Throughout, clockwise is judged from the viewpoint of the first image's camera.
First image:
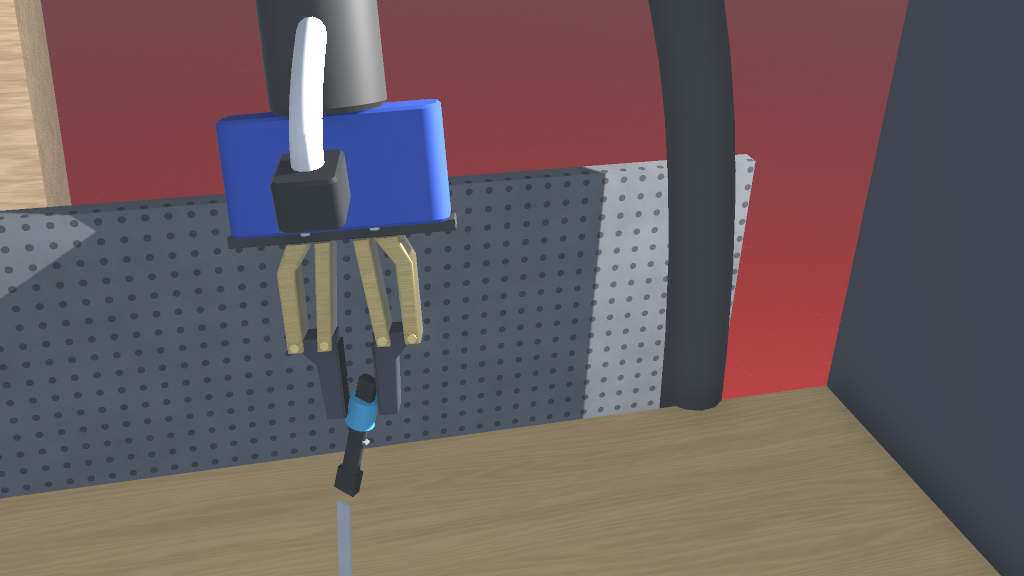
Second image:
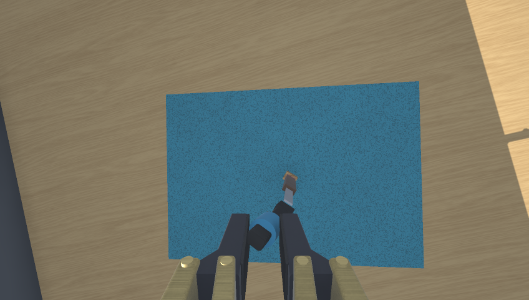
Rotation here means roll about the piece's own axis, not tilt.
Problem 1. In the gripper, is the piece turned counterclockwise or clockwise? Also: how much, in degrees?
Clockwise, 31 degrees
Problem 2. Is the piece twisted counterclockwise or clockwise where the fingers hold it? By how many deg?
Clockwise, 31 degrees
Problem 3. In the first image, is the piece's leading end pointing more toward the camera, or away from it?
Away
